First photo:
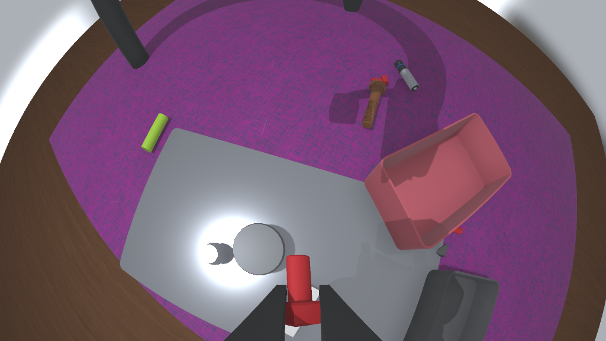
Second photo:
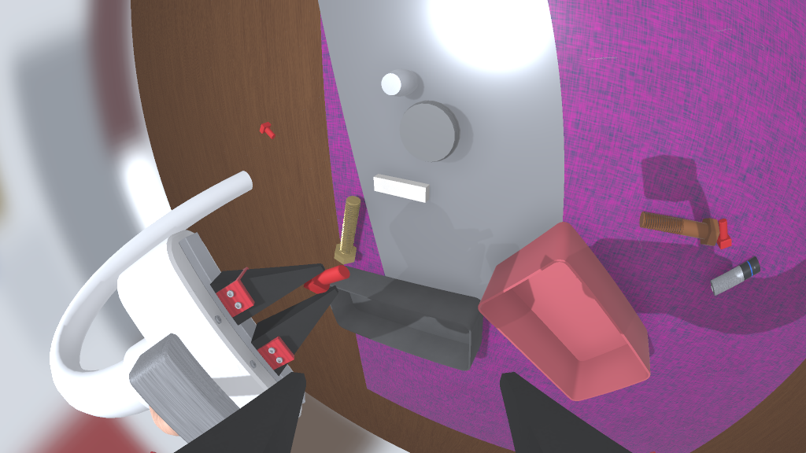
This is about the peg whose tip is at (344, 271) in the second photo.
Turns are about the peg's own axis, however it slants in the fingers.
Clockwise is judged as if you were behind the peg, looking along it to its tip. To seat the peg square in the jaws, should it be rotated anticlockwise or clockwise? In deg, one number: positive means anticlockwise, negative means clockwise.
32
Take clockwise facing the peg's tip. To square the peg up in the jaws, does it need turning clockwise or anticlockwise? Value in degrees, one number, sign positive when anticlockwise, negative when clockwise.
-32
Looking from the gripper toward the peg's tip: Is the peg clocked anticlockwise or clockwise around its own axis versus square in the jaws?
clockwise
